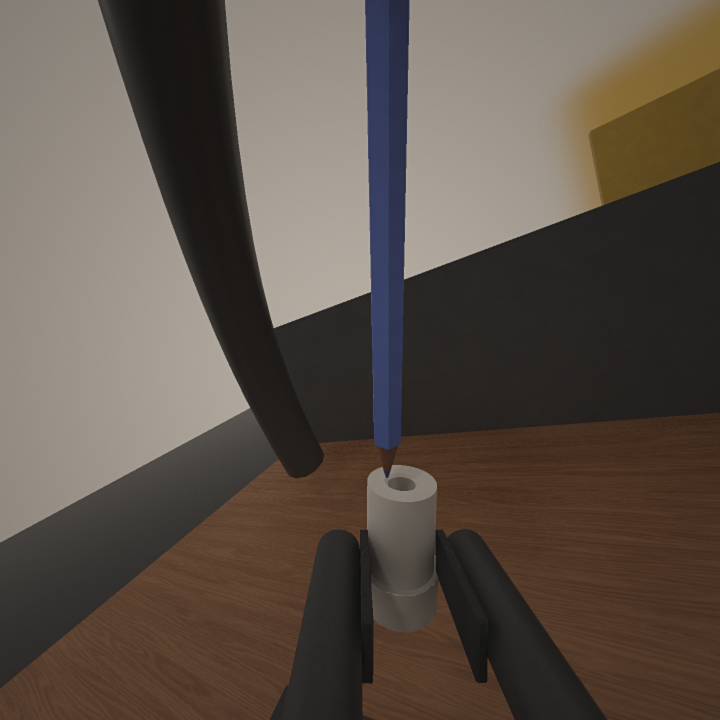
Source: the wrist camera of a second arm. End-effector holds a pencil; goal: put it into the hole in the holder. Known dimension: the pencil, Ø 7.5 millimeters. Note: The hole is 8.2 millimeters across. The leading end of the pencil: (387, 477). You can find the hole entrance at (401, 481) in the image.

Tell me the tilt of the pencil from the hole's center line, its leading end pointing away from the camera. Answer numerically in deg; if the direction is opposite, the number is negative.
15

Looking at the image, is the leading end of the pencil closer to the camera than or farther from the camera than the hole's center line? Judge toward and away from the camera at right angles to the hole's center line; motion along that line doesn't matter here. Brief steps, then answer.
Leading end at (387, 477), hole at (401, 481)
Gap along the axis ≈ 3.9 mm
Pushed straight in, it lands at (386, 490)
Its miss has a component of 10.3 px closer to the camera
Scale that way ≈ 1.92 px/mm
Offset = 10.3 / 1.92 = 5.4 mm
Answer: closer

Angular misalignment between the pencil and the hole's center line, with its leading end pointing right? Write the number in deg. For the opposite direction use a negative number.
0

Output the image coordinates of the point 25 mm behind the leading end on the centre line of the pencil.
(386, 395)

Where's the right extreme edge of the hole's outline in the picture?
(415, 482)

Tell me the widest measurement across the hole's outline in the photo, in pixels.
28

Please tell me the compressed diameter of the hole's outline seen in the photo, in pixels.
15

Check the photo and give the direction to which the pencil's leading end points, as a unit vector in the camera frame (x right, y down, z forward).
[0.04, 0.93, 0.37]

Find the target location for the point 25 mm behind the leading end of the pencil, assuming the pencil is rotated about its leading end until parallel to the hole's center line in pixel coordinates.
(388, 386)
